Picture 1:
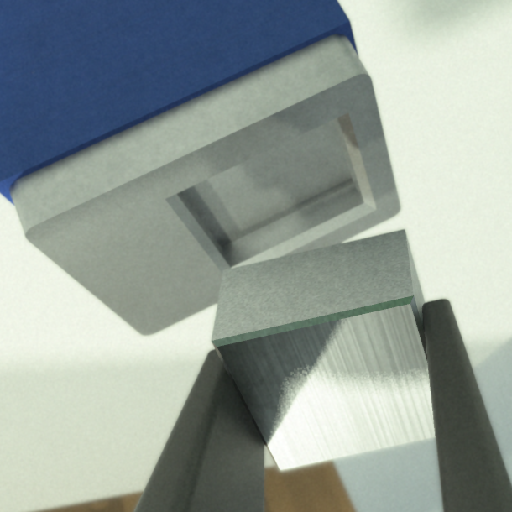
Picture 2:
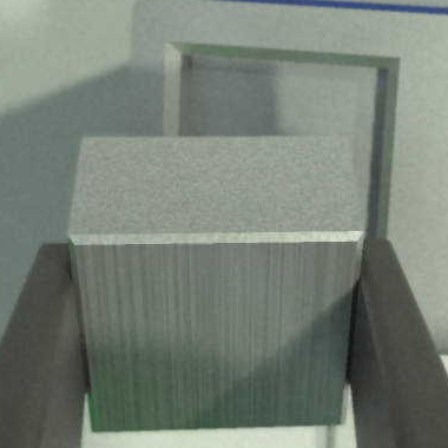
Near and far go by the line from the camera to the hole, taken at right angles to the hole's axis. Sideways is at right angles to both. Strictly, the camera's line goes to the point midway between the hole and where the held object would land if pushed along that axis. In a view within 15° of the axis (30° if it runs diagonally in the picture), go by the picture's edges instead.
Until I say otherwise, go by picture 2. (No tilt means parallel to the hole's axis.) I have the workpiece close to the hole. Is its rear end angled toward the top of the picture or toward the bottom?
Bottom

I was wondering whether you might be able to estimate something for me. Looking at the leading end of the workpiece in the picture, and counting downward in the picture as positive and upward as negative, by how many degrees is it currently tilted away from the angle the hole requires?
-33°

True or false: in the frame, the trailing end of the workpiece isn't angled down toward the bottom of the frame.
False

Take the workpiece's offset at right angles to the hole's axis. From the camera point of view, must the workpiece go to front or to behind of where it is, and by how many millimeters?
To front, 3.0 mm

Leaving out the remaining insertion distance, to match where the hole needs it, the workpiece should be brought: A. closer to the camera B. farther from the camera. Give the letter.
A

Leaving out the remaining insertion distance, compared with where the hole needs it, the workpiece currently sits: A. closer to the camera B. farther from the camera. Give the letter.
B

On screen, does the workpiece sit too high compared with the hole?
No

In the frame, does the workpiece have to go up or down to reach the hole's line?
It has to go up in the frame.

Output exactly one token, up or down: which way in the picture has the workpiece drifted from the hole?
down
